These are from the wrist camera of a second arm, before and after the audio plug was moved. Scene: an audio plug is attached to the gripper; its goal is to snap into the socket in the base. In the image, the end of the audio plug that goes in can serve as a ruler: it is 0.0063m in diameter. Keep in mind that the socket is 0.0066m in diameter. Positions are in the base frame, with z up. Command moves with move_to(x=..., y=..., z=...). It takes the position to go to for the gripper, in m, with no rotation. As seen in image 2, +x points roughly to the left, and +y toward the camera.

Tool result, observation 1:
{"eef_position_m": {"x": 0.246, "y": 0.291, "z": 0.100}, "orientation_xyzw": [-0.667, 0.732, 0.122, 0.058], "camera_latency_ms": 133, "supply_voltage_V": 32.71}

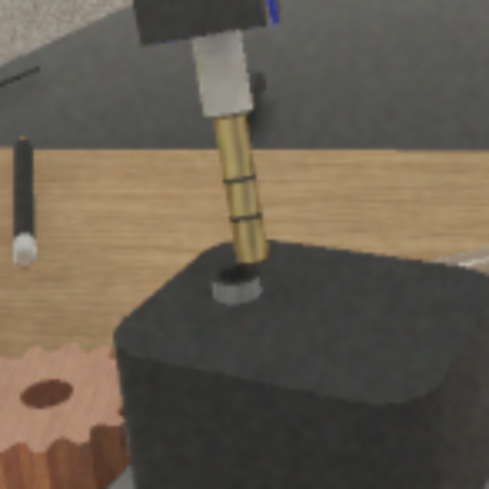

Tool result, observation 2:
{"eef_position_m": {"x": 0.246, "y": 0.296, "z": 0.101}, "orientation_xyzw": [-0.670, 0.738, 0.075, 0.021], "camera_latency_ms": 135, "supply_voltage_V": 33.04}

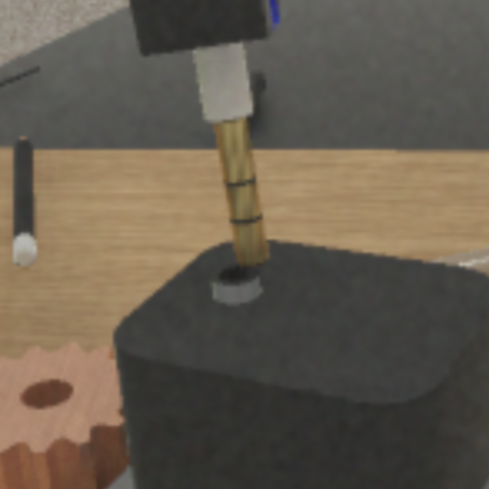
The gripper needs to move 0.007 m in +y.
move_to(x=0.246, y=0.303, z=0.101)
